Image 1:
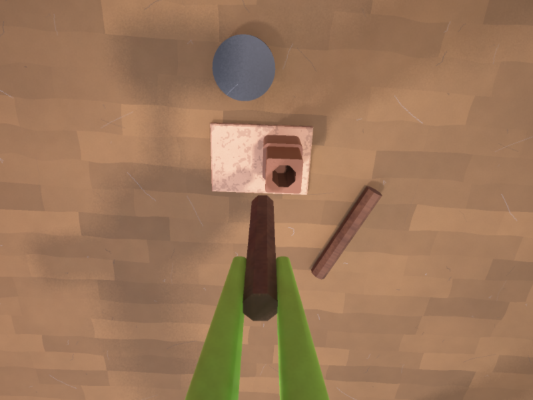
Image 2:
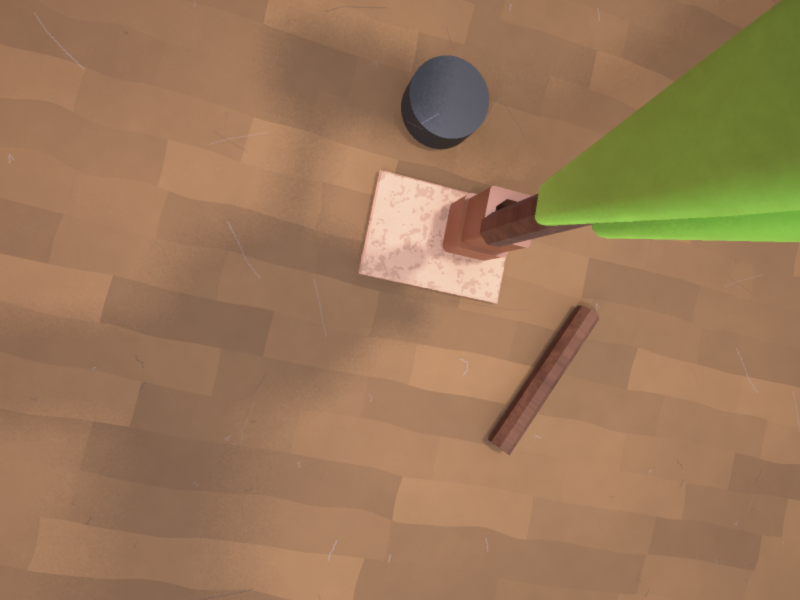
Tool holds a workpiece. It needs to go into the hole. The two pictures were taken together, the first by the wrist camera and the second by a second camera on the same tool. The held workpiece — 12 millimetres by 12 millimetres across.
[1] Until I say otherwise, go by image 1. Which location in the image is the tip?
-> [262, 205]
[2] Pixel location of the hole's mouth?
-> [284, 176]
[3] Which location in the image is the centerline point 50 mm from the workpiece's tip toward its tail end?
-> [261, 254]
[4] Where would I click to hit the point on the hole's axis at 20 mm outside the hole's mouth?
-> [285, 189]
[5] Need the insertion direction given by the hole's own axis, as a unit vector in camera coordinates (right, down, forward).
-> [0.00, -0.41, 0.91]
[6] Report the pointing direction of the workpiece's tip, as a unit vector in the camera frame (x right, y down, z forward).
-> [0.00, -0.41, 0.91]
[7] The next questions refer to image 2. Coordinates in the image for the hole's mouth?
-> [510, 216]
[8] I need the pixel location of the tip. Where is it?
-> [495, 229]
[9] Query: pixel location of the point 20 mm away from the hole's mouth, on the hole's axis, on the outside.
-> [532, 208]
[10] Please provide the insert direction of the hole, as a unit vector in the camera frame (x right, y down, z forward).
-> [-0.22, 0.00, 0.98]
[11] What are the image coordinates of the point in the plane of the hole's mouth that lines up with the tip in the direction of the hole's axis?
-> [477, 235]
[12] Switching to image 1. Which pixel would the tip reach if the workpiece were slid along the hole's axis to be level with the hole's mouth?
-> [262, 192]
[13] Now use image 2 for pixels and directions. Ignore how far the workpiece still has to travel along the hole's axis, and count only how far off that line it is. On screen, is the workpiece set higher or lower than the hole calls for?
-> lower
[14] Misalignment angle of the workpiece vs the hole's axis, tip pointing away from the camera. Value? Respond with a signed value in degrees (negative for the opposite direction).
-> 0.0
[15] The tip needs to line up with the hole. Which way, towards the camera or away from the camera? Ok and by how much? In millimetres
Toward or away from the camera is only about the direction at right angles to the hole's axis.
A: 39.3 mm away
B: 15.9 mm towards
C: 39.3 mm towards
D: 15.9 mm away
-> D
